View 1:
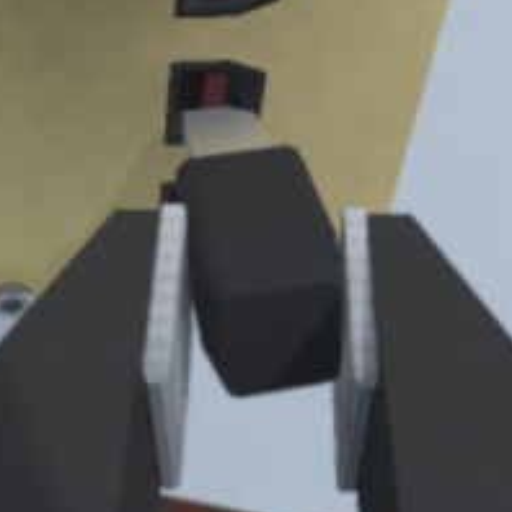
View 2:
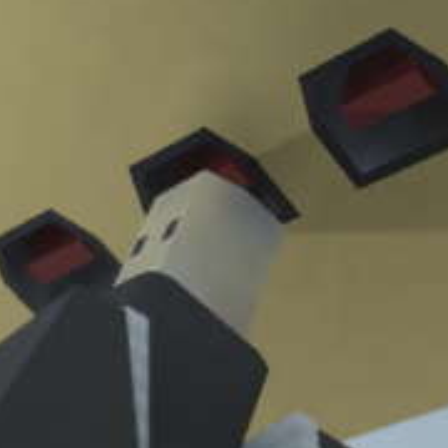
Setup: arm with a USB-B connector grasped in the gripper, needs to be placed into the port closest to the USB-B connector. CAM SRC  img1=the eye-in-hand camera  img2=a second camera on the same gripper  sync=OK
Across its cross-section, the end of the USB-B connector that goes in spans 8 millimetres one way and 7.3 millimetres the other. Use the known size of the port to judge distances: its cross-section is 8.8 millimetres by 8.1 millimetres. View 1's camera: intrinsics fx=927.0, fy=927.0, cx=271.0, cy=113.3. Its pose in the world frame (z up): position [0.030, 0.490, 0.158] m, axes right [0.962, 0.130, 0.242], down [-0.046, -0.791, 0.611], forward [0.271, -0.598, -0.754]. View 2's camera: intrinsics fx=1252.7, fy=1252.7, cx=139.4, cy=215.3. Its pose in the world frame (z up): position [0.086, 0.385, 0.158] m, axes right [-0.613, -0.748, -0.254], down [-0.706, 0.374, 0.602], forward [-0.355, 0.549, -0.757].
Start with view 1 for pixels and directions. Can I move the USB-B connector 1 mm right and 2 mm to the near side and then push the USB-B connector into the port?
Not yet. Tilt the USB-B connector's rear end 11.0° to the far side, pivoting on its tip. Roll it 7.3° clockwise, as seen from its rear end. Then make that move, and slide it straight in.
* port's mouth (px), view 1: (215, 103)
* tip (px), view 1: (221, 141)
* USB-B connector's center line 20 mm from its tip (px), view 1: (257, 258)
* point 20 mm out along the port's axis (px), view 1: (260, 241)
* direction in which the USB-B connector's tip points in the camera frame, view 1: [-0.20, -0.46, 0.87]
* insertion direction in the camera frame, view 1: [-0.24, -0.61, 0.75]
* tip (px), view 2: (216, 213)
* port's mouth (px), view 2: (205, 195)
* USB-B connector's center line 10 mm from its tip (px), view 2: (171, 316)
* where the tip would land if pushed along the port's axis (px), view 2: (226, 184)
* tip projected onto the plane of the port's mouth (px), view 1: (214, 119)
